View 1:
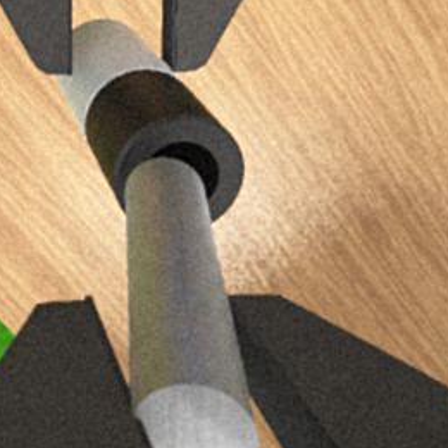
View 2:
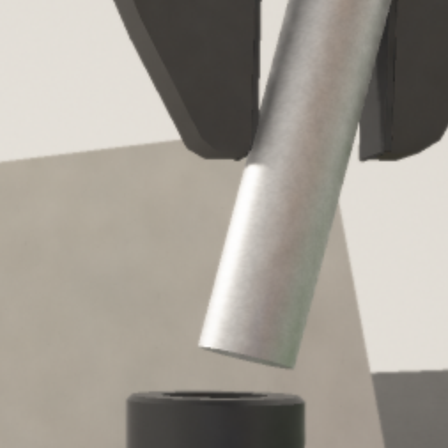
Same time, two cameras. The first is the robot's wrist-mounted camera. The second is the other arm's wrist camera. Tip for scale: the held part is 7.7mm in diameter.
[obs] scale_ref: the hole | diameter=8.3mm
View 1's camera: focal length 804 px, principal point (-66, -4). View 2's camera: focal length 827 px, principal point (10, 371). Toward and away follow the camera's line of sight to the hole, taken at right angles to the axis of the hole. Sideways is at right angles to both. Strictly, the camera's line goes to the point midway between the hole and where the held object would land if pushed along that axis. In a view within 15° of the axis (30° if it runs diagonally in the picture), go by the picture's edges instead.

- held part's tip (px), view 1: (164, 193)
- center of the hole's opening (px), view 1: (180, 177)
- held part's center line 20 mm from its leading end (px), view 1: (178, 315)
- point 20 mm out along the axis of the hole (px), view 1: (262, 295)
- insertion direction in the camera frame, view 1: [-0.03, -0.25, 0.97]
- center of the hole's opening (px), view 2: (213, 394)
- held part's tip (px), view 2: (245, 357)
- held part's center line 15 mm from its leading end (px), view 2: (292, 176)
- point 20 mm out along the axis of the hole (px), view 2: (214, 144)
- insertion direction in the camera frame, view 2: [0.00, 1.00, 0.03]
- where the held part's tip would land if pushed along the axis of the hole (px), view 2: (245, 394)
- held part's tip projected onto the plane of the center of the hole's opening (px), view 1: (155, 179)
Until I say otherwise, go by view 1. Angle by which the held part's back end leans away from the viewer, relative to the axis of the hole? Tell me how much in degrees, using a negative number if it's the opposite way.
-8
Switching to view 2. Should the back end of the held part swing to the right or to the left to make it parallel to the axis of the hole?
left
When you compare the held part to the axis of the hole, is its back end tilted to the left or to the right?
right
